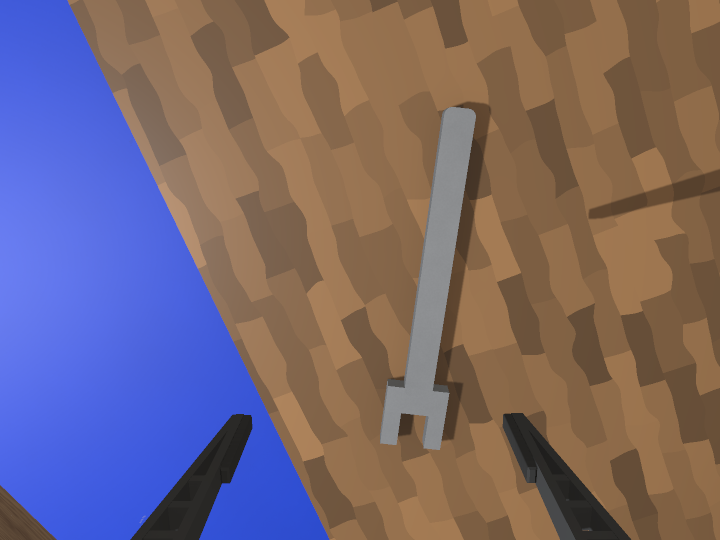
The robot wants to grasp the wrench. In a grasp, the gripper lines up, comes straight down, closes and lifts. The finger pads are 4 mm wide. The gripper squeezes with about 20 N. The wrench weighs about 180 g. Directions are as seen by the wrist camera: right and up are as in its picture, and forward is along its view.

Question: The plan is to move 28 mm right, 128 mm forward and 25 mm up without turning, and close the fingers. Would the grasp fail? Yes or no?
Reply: No
